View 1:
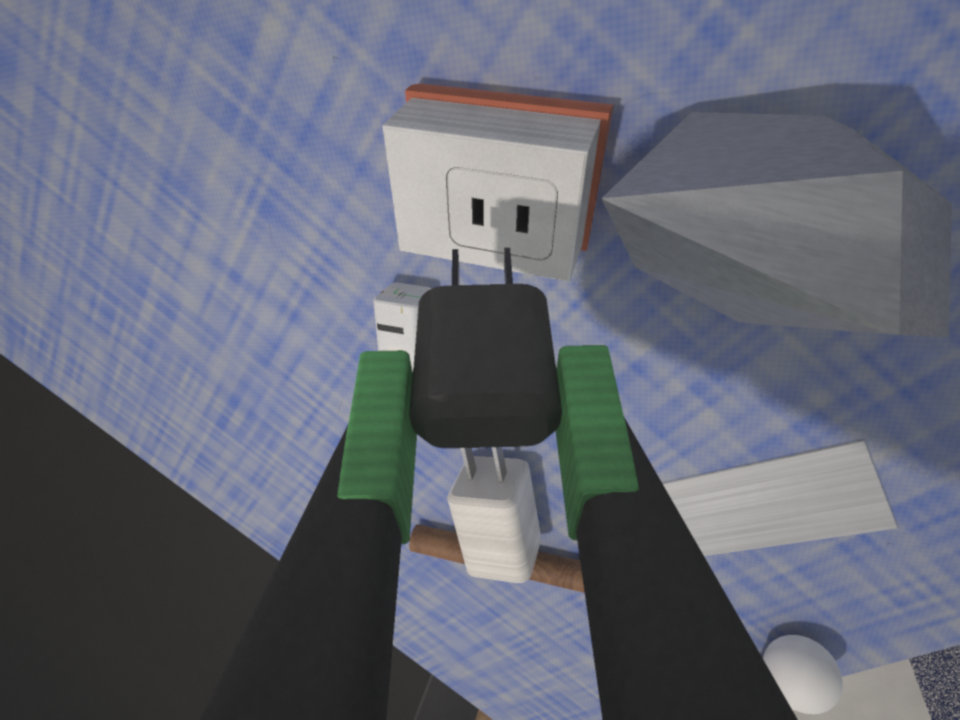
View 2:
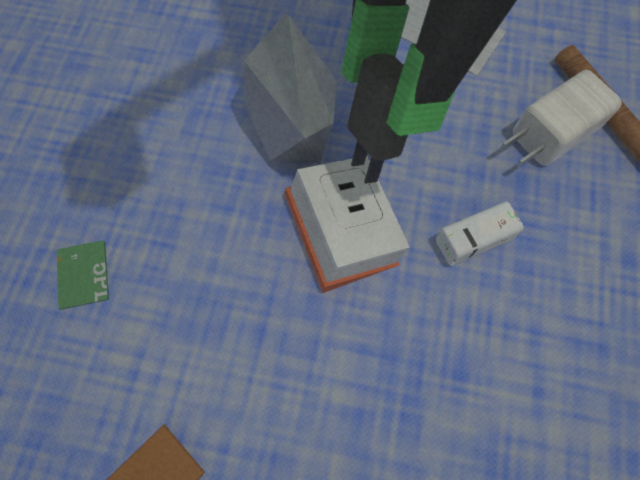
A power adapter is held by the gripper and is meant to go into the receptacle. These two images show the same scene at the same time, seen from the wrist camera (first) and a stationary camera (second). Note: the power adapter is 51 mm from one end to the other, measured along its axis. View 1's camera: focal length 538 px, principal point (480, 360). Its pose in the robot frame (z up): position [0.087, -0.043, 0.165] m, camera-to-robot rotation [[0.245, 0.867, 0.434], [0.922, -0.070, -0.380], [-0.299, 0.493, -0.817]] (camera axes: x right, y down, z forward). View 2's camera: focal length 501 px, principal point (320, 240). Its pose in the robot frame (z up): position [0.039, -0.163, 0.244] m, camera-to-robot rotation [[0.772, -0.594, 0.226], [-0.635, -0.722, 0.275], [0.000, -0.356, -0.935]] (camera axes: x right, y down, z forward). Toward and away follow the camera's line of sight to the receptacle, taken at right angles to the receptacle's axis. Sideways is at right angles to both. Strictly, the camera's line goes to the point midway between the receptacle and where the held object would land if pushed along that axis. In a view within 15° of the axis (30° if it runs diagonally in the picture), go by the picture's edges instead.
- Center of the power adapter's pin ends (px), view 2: (363, 173)
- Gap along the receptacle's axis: 19.3 mm
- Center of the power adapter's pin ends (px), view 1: (481, 257)
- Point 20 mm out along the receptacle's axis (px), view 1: (477, 256)
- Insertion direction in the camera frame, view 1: [0.31, -0.69, 0.66]
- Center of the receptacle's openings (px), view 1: (500, 215)
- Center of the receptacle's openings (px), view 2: (351, 197)
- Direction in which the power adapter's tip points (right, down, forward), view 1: [-0.02, -0.77, 0.64]
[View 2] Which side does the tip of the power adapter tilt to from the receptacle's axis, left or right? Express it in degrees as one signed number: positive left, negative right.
-11.0
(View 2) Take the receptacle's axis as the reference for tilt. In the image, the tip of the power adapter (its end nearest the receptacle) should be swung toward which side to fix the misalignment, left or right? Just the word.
left
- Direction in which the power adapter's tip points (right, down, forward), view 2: [-0.17, 0.70, 0.70]
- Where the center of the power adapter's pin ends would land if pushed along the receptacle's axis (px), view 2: (351, 195)
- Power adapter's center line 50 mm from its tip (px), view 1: (486, 426)
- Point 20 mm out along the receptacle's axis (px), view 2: (364, 174)
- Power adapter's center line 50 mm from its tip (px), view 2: (393, 70)
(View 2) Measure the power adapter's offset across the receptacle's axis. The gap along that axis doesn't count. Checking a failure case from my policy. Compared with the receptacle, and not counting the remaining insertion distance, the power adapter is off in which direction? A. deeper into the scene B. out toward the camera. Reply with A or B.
A
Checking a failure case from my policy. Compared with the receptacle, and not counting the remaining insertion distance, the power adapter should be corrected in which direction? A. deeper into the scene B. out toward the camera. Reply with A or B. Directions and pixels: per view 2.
B
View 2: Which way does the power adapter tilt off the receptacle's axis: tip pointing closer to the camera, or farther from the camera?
Closer
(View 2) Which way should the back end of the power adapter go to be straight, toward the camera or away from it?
Toward the camera, by 15.7°.
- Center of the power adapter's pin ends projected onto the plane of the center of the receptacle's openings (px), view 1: (503, 217)
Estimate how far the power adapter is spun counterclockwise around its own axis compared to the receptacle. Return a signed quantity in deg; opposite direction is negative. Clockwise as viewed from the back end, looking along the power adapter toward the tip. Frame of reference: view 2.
0.2
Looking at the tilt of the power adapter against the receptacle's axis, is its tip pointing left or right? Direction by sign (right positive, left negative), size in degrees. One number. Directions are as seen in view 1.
-18.7
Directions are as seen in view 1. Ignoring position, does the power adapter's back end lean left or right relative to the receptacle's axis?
Right
